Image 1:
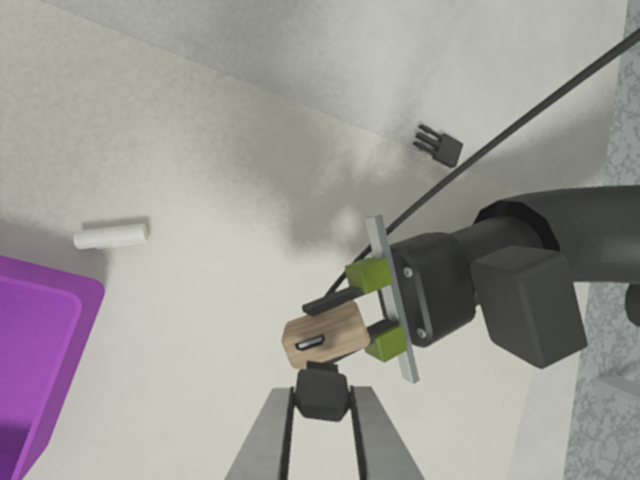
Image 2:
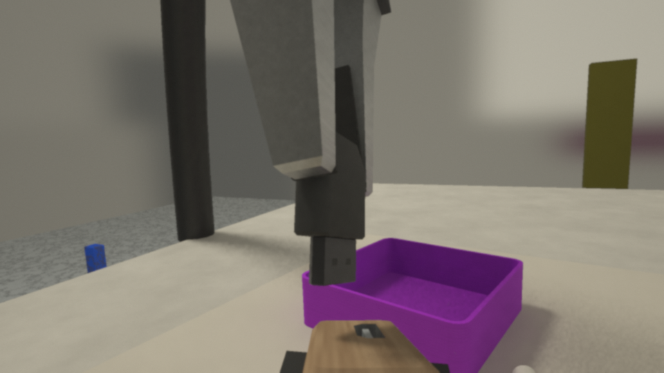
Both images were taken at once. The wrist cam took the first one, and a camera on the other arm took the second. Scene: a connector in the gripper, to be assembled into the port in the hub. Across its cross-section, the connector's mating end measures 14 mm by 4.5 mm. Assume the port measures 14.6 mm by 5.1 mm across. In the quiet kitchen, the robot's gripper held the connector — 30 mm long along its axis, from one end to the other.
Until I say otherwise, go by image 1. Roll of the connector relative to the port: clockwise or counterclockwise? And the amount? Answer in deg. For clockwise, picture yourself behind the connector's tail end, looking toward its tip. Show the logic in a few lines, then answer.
Across its tip, its midline runs from (305, 364) to (337, 368)
Matched to the port, that would run from (306, 371) to (336, 361)
So it's rolled about 28° clockwise
So: 28° clockwise
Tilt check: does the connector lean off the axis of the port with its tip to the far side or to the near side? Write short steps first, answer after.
If it were straight, the connector would be seen about 32° from end-on
It's seen about 30° from end-on
Its tail end leans 32 - 30 = 2° to the near side, so its tip points to the far side
So: far side
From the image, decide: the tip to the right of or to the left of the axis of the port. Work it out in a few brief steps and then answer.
Tip at (321, 366), port at (310, 343)
Gap along the axis ≈ 9.4 mm
Pushed straight in, it lands at (321, 355)
Its miss has a component of 11.2 px right
Scale that way ≈ 2.12 px/mm
Offset = 11.2 / 2.12 = 5.3 mm
So: right
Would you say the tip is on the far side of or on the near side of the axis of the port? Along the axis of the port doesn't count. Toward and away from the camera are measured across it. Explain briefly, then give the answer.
Image 1: tip at (321, 366), port at (310, 343)
Image 2: tip at (331, 283), port at (367, 330)
Let g be the gap along the axis, d the offset away from image 1's camera, and s the offset to the right in image 1
s ≈ 5.3 mm
In image 1 it looks 9.4 mm out along the axis: 0.47 g + 0.88 d - 0.03 s = 9.4
In image 2 it looks 8.6 mm out along the axis: 0.98 g + 0.05 d - 0.18 s = 8.6
Solving: g = 9.5 mm, d = 5.8 mm
So: far side
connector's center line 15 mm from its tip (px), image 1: (321, 387)
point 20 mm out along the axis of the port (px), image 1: (309, 367)
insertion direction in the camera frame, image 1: [0.00, -0.15, 0.99]
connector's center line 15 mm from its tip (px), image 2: (332, 208)
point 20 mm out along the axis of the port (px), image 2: (365, 230)
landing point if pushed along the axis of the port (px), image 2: (331, 333)
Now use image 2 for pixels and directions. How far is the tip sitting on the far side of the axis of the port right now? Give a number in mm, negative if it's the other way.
-3.2
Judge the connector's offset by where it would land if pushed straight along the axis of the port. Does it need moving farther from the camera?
Yes.
